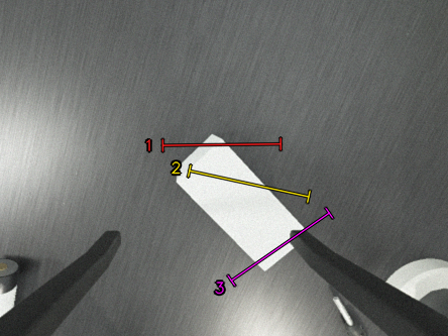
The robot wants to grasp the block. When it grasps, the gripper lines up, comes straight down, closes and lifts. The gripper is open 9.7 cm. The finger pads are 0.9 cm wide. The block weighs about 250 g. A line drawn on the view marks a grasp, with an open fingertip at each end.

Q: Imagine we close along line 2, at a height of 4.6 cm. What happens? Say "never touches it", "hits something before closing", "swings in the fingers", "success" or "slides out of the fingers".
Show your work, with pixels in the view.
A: Open fingertips: (189, 170) and (308, 196)
Way in: a finger hits the block at (177, 180).
Answer: hits something before closing
